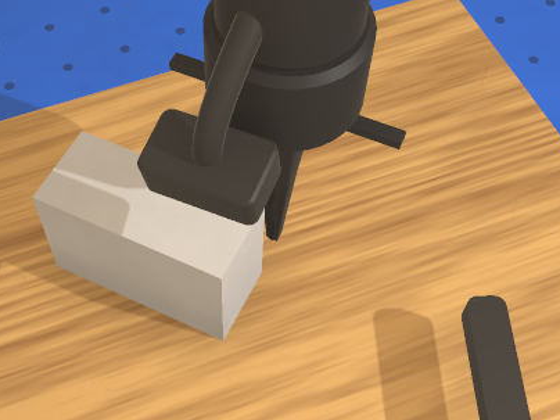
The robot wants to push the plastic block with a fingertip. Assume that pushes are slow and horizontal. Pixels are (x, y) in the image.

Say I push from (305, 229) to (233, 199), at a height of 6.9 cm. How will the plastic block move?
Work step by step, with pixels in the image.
In the image, it goes mostly left.
The center of mass is at (153, 237). Projected to the push's height, it's at (148, 207).
The push's line passes above the center of mass.
Pushing left, above the center of mass, turns it counterclockwise.
Answer: It slides, and turns counterclockwise by about 5° (seen from above).
